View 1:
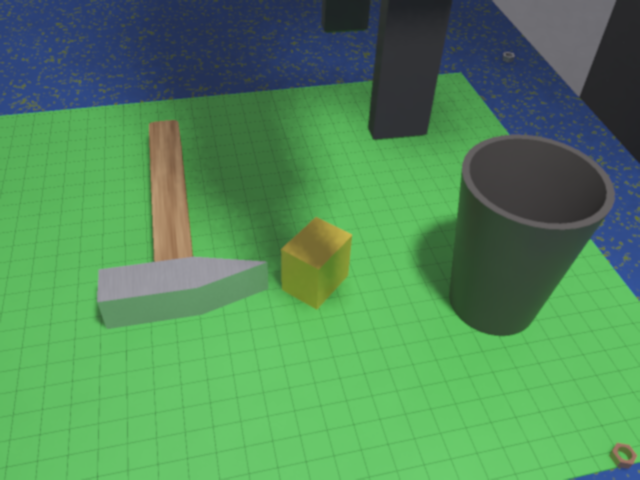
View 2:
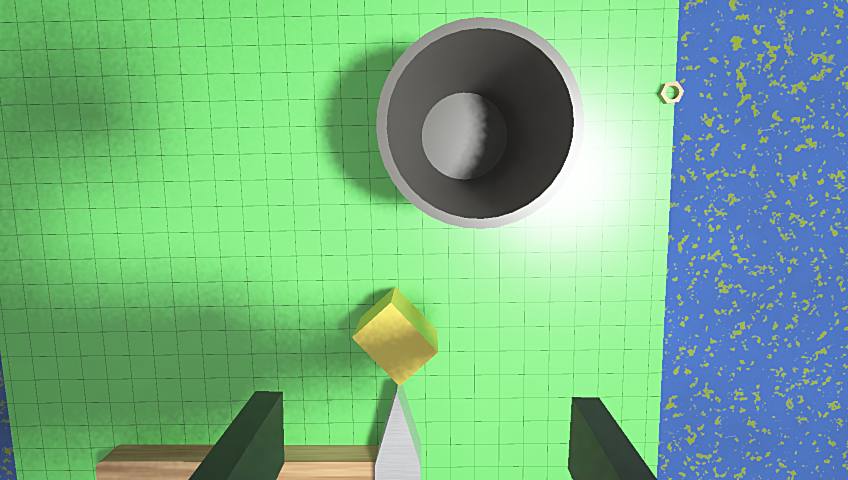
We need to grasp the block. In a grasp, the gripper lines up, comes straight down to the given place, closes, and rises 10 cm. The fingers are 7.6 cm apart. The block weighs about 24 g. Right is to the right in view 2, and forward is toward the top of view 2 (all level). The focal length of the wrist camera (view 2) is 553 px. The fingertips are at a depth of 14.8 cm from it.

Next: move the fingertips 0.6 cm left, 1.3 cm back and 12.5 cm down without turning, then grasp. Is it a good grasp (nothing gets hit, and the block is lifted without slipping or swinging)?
Yes

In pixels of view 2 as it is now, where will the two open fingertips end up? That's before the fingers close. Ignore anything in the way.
(338, 329) and (492, 332)

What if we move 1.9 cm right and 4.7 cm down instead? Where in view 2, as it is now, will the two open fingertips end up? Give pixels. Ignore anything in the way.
(372, 361) and (588, 365)
